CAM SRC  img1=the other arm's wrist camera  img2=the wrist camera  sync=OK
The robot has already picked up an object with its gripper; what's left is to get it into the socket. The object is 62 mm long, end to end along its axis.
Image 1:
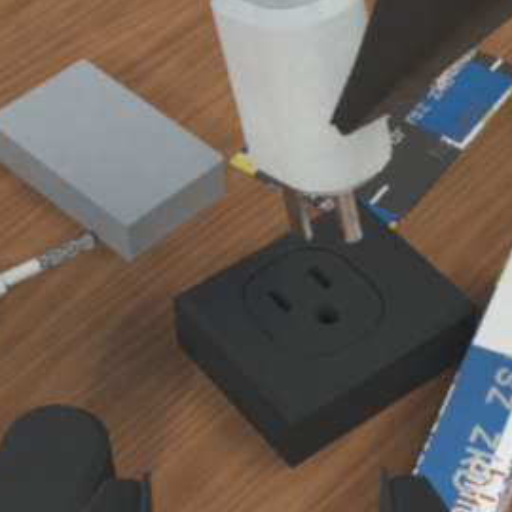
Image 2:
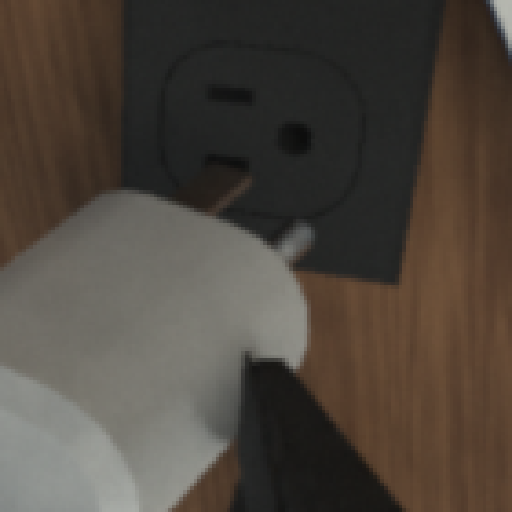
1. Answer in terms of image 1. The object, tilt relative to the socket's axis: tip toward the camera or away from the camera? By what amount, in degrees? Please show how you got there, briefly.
If it were straight, the object would be seen about 43° from end-on
It's seen about 58° from end-on
Its tail end leans 58 - 43 = 15° away from the camera, so its tip points toward the camera
Answer: Toward, 15°
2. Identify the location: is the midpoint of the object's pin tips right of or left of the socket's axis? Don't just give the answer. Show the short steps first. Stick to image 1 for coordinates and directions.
Tip at (336,230), socket at (313,300)
Gap along the axis ≈ 29.5 mm
Pushed straight in, it lands at (333,311)
Its miss has a component of 20.4 px right
Scale that way ≈ 3.99 px/mm
Offset = 20.4 / 3.99 = 5.1 mm
Answer: Right
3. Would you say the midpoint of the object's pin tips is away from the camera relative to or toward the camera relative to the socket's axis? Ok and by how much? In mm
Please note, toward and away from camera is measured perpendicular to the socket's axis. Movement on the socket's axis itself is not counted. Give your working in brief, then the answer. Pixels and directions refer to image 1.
Image 1: tip at (336,230), socket at (313,300)
Image 2: tip at (262,220), socket at (258,134)
Let g be the gap along the axis, d the offset away from image 1's camera, and s the offset to the right in image 1
s ≈ 5.1 mm
In image 1 it looks 16.6 mm out along the axis: 0.65 g + 0.76 d - 0.01 s = 16.6
In image 2 it looks 11.2 mm out along the axis: 0.48 g - 0.36 d - 0.8 s = 11.2
Solving: g = 29.4 mm, d = -3.2 mm
Answer: Toward, 3.2 mm
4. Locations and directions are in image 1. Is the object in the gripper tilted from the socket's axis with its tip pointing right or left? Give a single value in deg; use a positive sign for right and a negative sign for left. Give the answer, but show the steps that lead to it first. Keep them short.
Tip at (336,230)
50 mm back along its center line: (293,33)
If it were straight, that would be at (343,61)
The difference has a component of 51.6 px left
At about 4.81 px/mm, that's 51.6 / 4.81 = 10.7 mm
Its tail end leans asin(10.7 / 50) = 12° that way, so its tip points right
Answer: 12
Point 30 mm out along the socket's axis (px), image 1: (315,217)
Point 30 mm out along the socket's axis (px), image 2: (221,227)
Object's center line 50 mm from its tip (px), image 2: (53,410)
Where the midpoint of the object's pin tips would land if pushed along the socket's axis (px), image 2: (294,128)
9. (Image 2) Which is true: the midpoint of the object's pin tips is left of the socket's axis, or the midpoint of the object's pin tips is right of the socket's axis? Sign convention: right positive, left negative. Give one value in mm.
5.1
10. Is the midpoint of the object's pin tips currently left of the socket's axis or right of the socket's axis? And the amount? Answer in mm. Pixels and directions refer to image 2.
Right, 5.1 mm
